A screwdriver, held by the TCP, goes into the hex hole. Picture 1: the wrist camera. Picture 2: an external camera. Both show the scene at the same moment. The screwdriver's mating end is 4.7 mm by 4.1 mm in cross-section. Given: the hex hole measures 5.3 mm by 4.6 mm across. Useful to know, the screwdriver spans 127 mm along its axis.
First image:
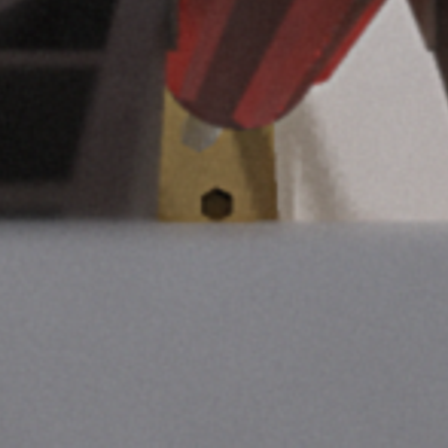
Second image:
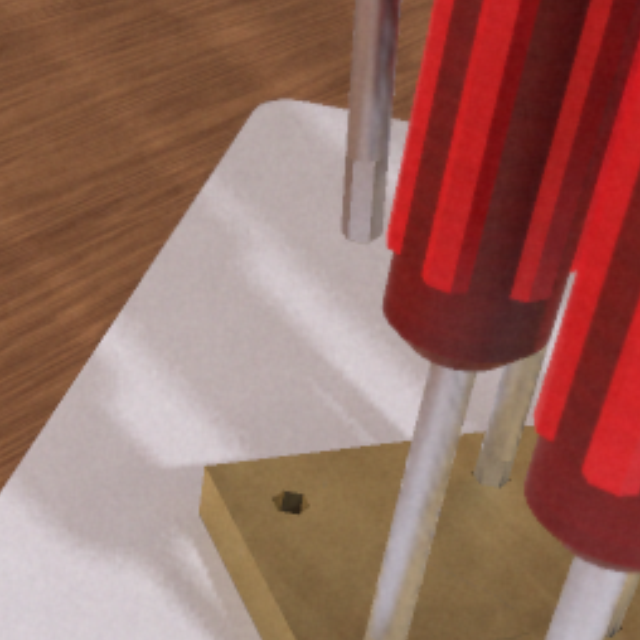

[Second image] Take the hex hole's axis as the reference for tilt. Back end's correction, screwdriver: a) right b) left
a
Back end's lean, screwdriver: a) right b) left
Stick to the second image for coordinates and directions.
b
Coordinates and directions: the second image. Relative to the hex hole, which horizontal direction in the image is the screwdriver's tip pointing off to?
Right
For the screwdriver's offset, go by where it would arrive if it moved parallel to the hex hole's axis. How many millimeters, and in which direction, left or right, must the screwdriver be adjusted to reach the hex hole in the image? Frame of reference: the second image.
2.5 mm, left
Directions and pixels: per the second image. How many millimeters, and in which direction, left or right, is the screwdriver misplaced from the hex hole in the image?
2.5 mm, right
